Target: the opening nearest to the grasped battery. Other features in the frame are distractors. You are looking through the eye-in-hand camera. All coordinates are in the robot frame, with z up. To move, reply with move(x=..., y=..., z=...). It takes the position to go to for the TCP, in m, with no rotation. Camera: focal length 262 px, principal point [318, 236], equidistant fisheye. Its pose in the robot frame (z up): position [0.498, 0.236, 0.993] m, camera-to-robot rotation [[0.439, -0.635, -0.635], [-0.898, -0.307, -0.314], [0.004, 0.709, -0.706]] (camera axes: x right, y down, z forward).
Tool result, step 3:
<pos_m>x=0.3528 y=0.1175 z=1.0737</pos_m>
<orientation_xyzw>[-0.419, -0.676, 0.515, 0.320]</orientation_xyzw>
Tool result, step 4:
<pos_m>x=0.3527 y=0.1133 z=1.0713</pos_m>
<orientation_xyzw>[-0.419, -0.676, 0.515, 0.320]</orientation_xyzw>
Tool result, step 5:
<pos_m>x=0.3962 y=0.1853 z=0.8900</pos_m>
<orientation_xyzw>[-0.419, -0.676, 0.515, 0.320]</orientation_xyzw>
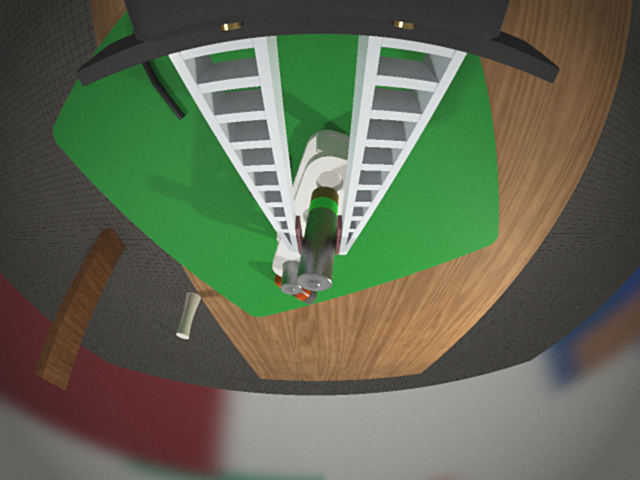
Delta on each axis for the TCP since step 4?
x=0.0435 y=0.0720 z=-0.1813
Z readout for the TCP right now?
0.8900 m
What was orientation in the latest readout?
[-0.419, -0.676, 0.515, 0.320]
